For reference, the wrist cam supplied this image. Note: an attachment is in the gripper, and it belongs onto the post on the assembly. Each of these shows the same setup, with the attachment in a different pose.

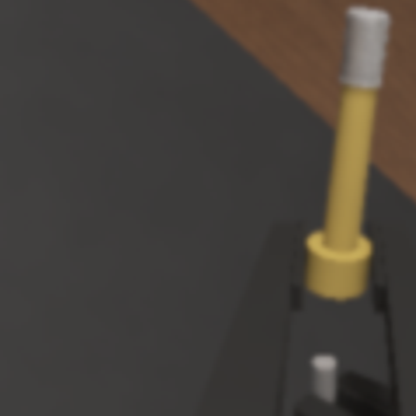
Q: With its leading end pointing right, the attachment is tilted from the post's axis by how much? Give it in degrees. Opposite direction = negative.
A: -4
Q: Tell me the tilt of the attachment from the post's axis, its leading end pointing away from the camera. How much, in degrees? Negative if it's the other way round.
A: 0
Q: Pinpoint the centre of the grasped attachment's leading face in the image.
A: (335, 283)

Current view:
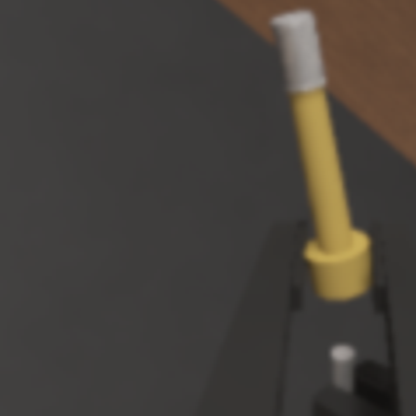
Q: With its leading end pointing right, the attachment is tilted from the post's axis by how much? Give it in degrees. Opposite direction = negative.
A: 10
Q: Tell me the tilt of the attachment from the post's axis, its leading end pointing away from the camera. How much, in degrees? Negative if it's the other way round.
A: -1
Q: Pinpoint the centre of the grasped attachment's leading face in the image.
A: (343, 283)

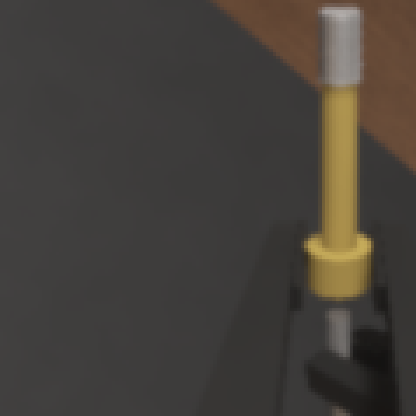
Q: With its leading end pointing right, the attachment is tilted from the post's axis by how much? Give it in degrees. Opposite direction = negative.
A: 0
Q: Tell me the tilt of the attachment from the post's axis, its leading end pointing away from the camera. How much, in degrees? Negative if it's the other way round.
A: 0
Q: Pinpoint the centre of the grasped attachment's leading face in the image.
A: (338, 283)

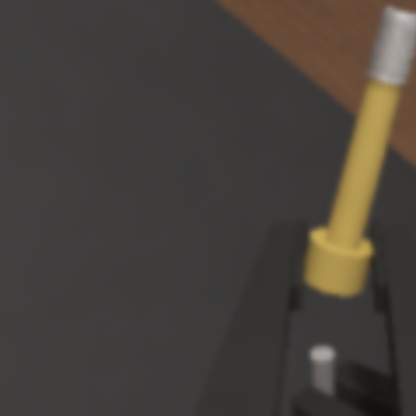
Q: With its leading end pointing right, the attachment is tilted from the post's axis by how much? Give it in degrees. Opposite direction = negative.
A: -14
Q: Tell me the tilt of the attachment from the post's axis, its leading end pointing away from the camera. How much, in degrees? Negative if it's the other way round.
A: -7
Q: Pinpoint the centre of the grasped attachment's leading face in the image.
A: (332, 281)

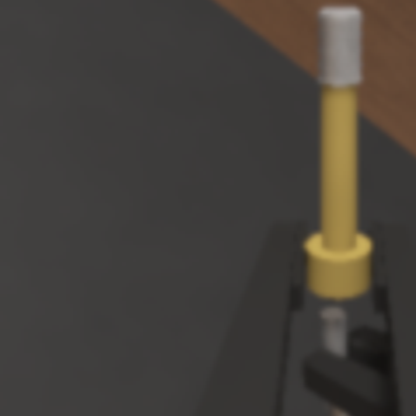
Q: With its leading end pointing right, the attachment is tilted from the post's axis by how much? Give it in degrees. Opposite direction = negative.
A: -3
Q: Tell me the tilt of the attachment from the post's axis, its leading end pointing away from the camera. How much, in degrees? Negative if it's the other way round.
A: 2
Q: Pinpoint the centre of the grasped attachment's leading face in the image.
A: (338, 283)

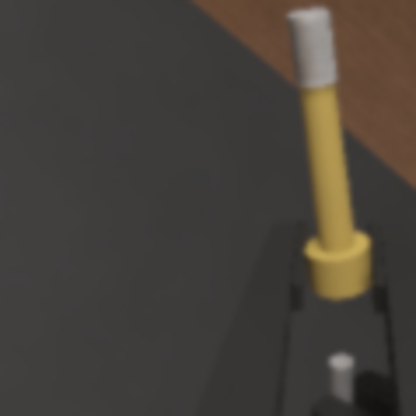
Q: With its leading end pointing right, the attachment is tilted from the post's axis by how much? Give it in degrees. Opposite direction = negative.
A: 7
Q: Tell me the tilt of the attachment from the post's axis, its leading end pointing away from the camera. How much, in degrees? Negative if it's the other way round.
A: 0
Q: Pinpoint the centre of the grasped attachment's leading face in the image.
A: (342, 283)
